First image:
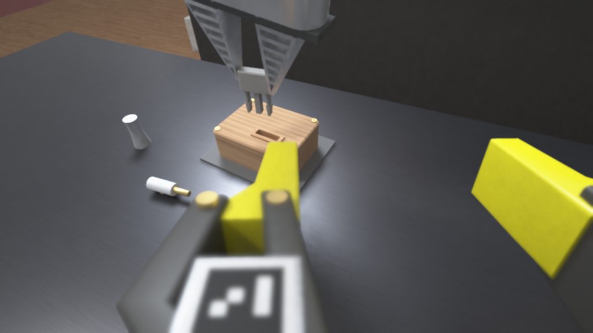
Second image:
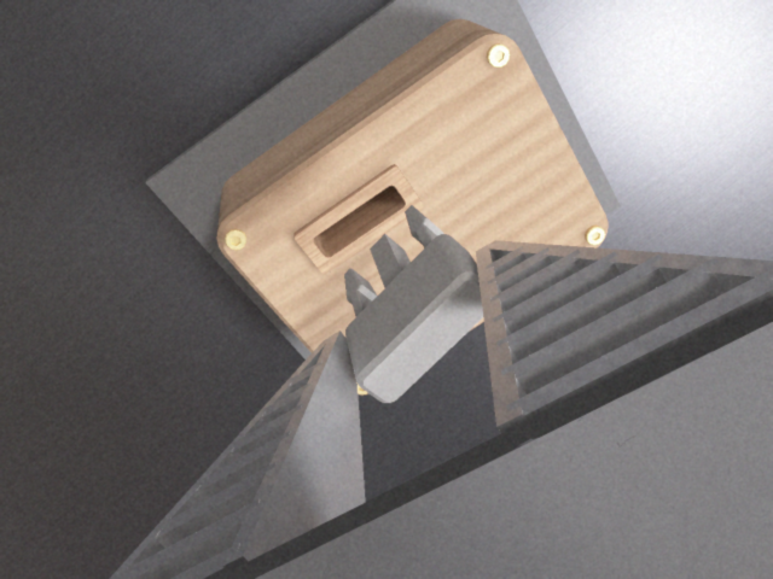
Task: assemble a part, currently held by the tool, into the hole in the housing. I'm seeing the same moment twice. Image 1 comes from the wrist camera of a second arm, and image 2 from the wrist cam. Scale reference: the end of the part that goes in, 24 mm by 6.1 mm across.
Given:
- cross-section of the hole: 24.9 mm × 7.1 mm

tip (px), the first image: (259, 112)
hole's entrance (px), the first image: (267, 134)
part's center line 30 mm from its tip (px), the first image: (256, 81)
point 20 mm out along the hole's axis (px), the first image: (265, 117)
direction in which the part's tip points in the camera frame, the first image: [0.02, 0.70, 0.71]
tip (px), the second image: (386, 248)
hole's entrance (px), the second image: (359, 222)
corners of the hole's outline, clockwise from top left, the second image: (310, 239), (392, 183), (407, 204), (327, 259)
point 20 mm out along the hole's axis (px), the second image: (371, 254)
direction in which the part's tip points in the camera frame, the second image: [-0.17, -0.45, 0.87]
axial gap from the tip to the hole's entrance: 26 mm
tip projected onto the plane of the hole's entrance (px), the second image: (369, 207)
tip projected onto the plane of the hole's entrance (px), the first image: (262, 134)
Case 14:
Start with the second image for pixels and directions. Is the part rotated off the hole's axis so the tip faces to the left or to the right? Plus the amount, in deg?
0 degrees
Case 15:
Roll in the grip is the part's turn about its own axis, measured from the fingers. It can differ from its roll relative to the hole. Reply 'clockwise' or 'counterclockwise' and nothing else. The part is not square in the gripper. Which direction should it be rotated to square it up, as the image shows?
clockwise
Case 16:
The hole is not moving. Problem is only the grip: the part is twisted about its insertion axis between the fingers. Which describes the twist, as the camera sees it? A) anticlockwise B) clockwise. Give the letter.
A
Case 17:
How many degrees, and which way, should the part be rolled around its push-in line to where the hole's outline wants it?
13° clockwise.
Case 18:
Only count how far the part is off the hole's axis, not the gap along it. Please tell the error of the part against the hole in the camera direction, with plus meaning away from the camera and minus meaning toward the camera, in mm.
-3 mm
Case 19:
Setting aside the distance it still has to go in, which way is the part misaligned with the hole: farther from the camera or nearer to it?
Nearer
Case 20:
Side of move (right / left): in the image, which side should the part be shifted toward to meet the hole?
Left
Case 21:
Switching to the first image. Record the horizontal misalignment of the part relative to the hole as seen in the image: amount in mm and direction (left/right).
4 mm left
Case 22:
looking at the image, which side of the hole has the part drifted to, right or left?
left
